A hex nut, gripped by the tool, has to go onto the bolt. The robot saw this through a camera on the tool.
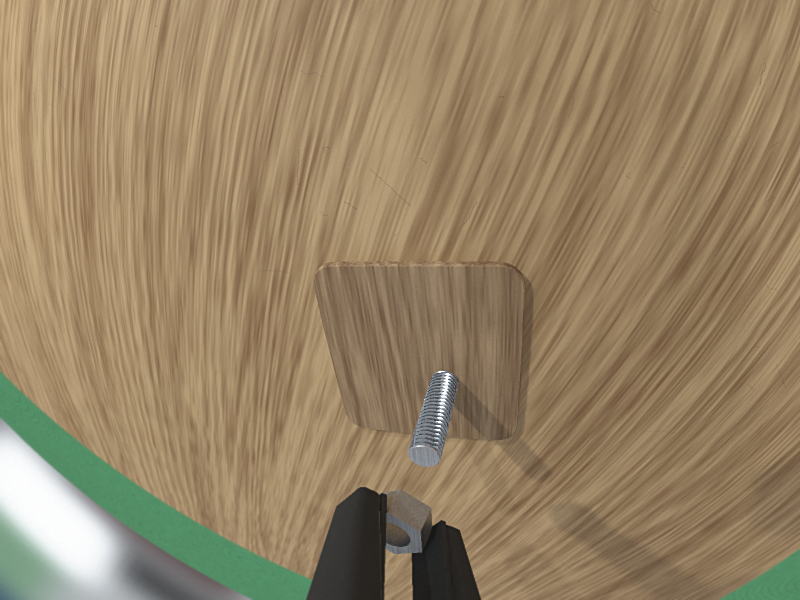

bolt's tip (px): (423, 456)
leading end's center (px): (403, 511)
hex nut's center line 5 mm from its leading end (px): (396, 524)
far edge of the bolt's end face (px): (421, 466)
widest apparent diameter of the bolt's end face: 33 px
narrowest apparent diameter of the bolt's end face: 20 px
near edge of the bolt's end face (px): (426, 447)
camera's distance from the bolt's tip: 12.4 cm
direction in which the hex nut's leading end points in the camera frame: [0.37, -0.37, 0.85]
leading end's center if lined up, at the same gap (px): (409, 506)
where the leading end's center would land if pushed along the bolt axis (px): (418, 462)

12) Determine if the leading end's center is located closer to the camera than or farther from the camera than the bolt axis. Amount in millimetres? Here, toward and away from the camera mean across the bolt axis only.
3.4 mm farther

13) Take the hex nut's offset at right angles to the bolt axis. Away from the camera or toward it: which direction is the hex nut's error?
Away from the camera.

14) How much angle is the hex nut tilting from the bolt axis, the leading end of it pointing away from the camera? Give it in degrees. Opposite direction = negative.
5

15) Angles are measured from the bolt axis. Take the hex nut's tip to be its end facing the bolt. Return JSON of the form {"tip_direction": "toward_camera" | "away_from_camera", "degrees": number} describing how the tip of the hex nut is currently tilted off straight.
{"tip_direction": "away_from_camera", "degrees": 5}

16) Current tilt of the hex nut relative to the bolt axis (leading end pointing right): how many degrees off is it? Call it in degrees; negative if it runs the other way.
8

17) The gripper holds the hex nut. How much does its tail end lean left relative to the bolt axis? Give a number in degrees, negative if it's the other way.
8

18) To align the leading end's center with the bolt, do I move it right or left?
right

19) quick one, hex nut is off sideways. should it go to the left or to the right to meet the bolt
to the right
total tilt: 10°
